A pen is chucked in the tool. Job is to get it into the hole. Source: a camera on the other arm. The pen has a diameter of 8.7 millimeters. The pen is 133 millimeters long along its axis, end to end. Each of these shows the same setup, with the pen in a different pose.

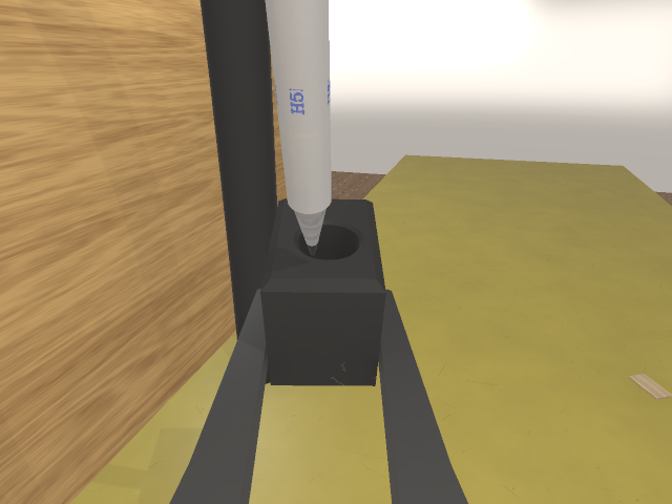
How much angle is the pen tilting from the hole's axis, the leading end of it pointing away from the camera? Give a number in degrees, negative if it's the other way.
11.4
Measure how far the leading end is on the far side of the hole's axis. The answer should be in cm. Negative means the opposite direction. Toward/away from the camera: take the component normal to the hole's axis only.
-1.03
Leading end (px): x=312, y=254
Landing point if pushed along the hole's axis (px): x=313, y=264

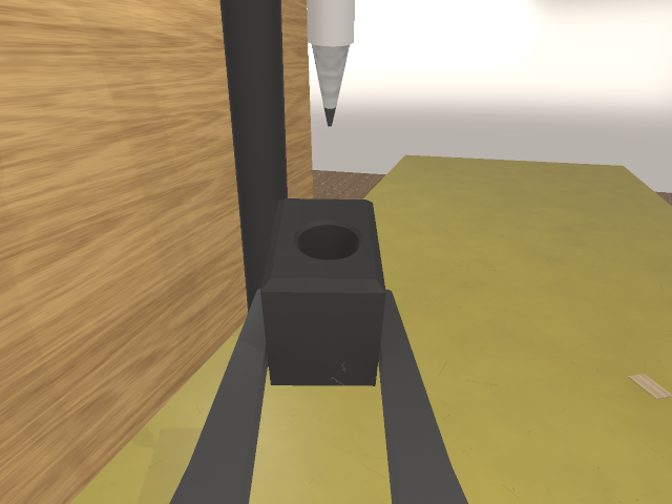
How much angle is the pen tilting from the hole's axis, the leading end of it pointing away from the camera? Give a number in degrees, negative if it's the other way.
0.0
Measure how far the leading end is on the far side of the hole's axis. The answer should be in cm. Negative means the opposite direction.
0.00
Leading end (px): x=329, y=126
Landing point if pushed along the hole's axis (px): x=328, y=238

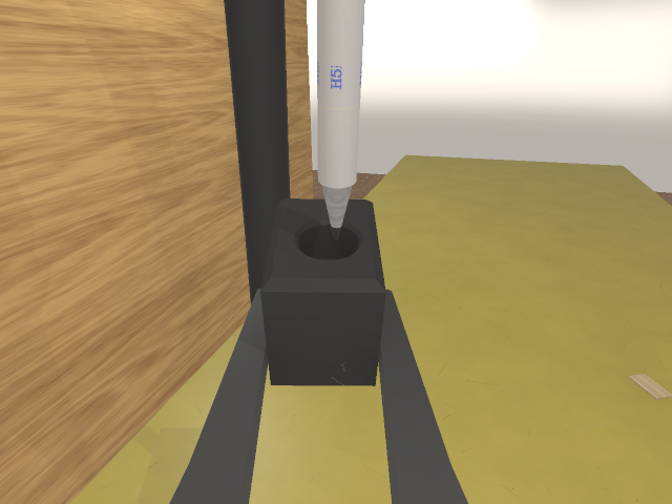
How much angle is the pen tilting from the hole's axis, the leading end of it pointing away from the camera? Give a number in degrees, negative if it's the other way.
-0.6
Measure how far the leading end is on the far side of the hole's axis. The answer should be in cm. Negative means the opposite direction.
-0.03
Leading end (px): x=335, y=239
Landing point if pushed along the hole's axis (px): x=335, y=239

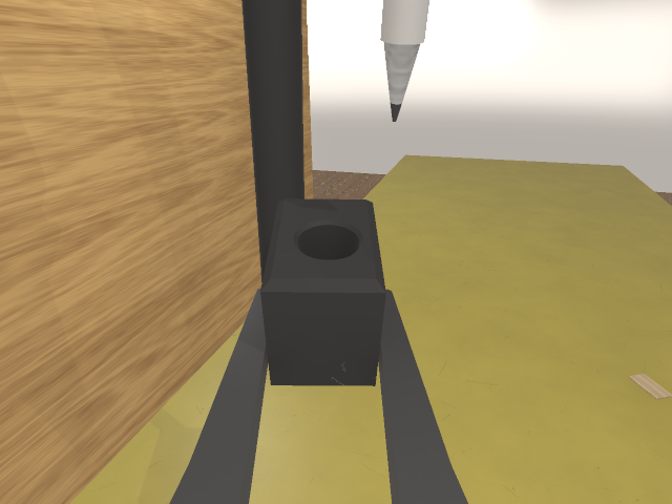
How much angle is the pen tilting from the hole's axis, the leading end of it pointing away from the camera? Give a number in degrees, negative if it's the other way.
0.0
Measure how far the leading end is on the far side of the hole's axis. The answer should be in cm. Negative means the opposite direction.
0.56
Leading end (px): x=394, y=121
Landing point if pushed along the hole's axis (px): x=383, y=229

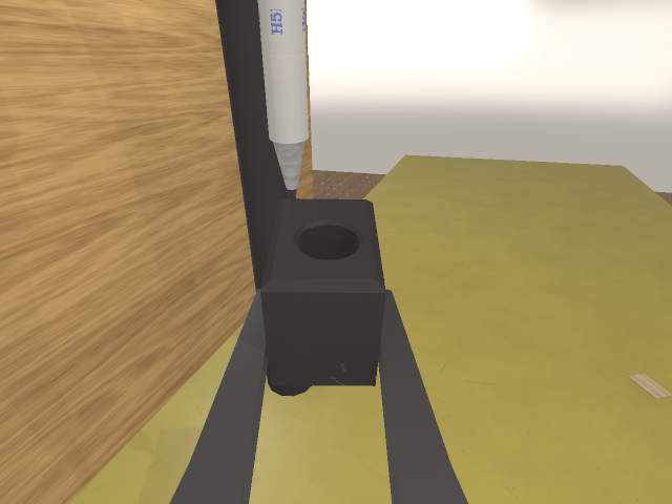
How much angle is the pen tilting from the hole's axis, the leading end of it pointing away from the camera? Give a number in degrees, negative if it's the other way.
-3.0
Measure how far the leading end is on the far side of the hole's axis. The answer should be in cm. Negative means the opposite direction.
0.31
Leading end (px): x=292, y=202
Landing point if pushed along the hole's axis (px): x=294, y=232

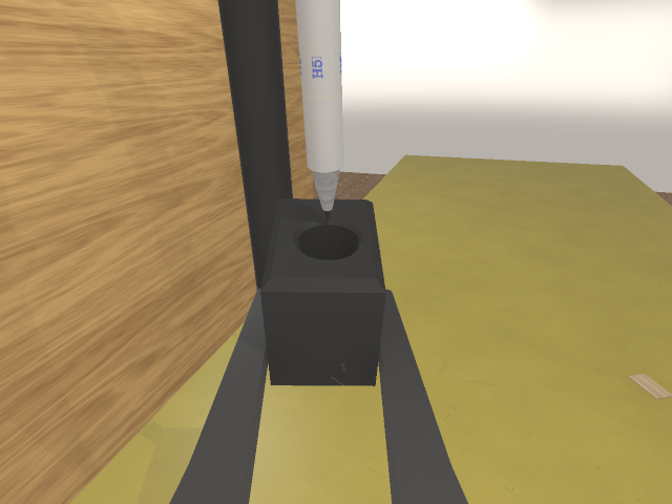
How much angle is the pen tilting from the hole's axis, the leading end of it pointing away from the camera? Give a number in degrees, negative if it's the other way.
0.0
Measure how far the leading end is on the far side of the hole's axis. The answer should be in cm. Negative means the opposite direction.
0.75
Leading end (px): x=328, y=221
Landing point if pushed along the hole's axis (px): x=328, y=222

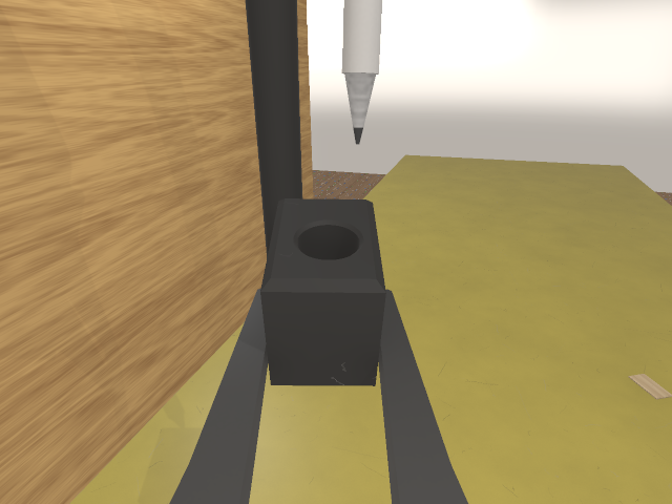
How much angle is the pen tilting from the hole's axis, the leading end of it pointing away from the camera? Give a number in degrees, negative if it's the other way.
-17.4
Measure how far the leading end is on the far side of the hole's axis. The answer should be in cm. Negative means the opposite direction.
1.37
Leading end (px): x=357, y=144
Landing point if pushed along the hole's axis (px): x=354, y=210
